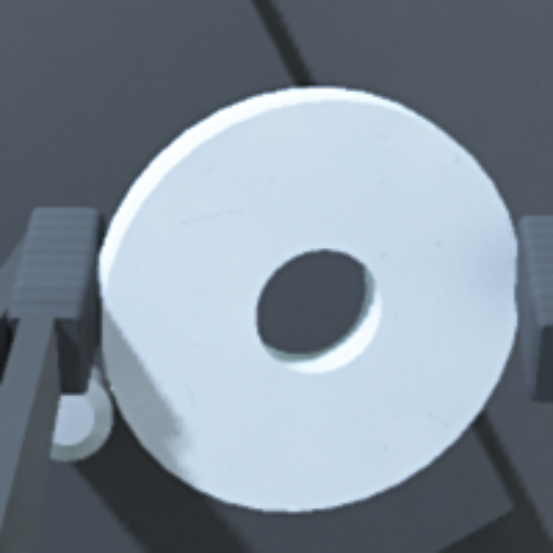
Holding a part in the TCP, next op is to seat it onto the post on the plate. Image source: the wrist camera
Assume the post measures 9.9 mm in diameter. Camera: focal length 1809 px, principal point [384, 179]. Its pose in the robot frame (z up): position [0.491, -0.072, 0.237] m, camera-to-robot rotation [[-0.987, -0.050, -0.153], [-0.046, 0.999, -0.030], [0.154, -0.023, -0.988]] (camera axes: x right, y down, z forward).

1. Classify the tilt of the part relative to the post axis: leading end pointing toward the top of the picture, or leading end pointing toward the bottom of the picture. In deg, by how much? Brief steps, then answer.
Leading end at [305, 294]
10 mm back along its center line: [337, 334]
If it were straight, that would be at [318, 299]
The difference has a component of 35.1 px toward the bottom of the picture
At about 12.04 px/mm, that's 35.1 / 12.04 = 2.9 mm
Its tail end leans asin(2.9 / 10) = 17° that way, so its leading end points toward the top of the picture
Answer: up, 17°
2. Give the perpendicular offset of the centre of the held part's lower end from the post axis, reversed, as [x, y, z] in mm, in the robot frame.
[20.8, 16.2, 0.0]
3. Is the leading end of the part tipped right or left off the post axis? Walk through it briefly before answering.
Leading end at [305, 294]
10 mm back along its center line: [337, 334]
If it were straight, that would be at [318, 299]
The difference has a component of 19.5 px right
At about 11.94 px/mm, that's 19.5 / 11.94 = 1.6 mm
Its tail end leans asin(1.6 / 10) = 9° that way, so its leading end points left
Answer: left
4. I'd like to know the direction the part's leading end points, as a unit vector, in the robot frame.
[0.18, -0.28, -0.94]
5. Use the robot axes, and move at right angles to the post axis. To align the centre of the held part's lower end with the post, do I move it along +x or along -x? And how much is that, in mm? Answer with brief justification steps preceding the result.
Move right ≈ -21.5 mm, along [-1.00, -0.05, 0.00]
Move toward the bottom of the picture ≈ 15.2 mm, along [-0.05, 1.00, 0.00]
x: -21.5 × -1.0 + 15.2 × -0.05 = 20.7 mm
Answer: +x, 20.7 mm
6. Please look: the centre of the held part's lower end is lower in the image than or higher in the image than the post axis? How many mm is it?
higher, 15.2 mm
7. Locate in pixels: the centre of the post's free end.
[67, 418]
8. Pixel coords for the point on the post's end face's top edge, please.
[67, 391]
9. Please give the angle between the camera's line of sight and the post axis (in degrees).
6°
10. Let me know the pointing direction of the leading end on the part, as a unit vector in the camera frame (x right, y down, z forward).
[-0.31, -0.27, 0.91]
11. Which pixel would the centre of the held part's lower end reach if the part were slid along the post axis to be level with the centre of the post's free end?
[262, 279]
